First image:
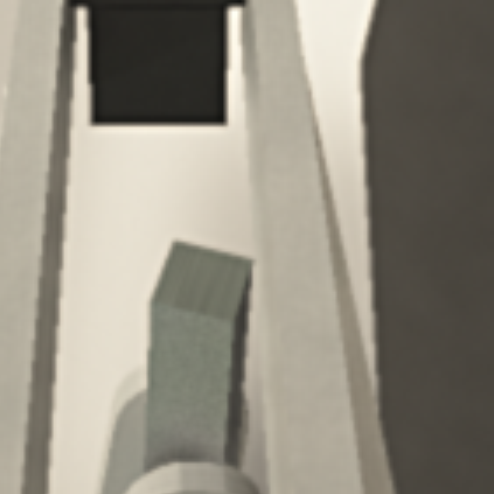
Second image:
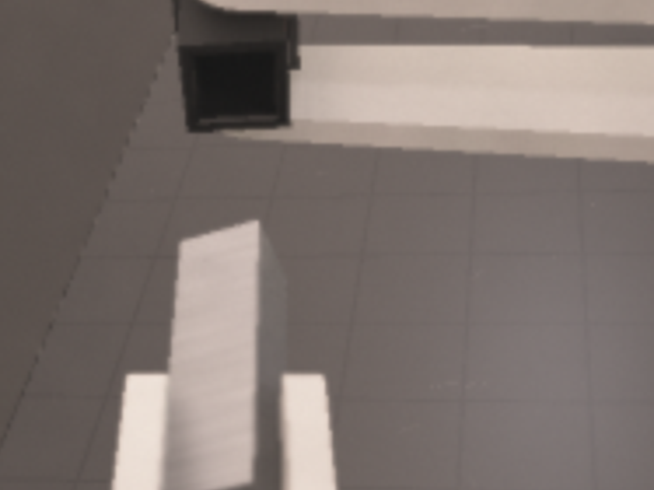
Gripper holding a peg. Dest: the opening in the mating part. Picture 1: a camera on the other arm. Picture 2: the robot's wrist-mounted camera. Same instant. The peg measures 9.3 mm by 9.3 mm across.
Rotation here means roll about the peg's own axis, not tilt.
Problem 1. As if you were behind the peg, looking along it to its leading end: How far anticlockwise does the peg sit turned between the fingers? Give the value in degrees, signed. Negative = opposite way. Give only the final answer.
21
